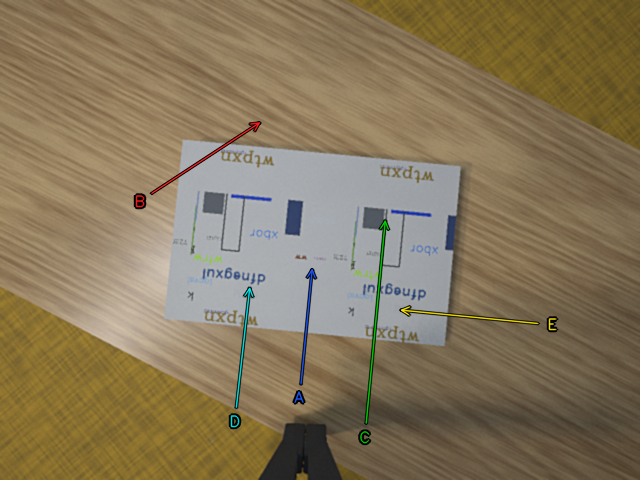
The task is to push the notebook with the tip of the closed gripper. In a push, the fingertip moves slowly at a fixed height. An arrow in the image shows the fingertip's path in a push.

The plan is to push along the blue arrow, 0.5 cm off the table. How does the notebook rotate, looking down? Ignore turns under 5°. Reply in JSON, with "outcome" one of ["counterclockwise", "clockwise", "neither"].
{"outcome": "neither"}
